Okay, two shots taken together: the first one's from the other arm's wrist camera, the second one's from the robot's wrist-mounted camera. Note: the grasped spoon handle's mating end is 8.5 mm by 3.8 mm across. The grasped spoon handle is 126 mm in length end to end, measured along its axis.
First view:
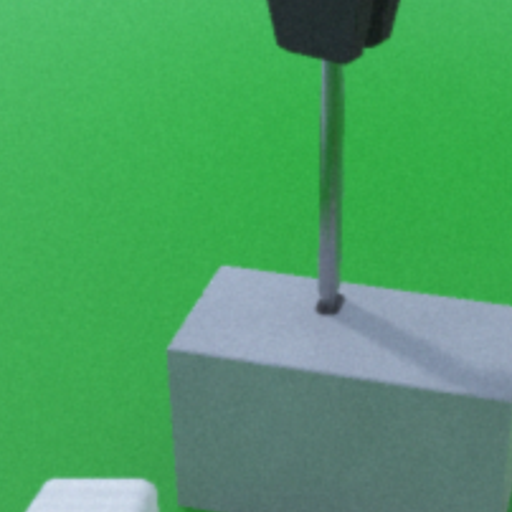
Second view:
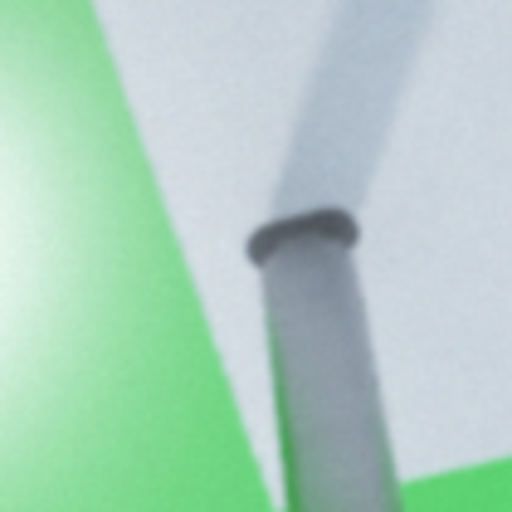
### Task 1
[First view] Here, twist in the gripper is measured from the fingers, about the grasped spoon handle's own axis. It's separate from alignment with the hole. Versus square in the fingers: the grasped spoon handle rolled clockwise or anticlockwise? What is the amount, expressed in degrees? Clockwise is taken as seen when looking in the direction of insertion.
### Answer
Anticlockwise, 16°
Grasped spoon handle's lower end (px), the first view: (329, 302)
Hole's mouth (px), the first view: (330, 303)
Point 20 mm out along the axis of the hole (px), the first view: (331, 221)
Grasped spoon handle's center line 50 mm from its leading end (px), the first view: (332, 81)
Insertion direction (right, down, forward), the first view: [-0.02, 0.79, 0.62]
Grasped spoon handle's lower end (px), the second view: (304, 245)
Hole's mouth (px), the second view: (302, 241)
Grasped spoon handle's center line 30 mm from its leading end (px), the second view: (340, 488)
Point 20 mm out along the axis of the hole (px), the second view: (325, 392)
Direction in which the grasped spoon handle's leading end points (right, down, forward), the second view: [0.00, -0.41, 0.91]
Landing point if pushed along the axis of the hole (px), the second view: (303, 242)
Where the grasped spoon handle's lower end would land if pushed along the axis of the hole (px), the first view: (329, 304)

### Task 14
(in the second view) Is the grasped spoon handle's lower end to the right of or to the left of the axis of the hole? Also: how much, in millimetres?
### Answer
Right, 0.1 mm
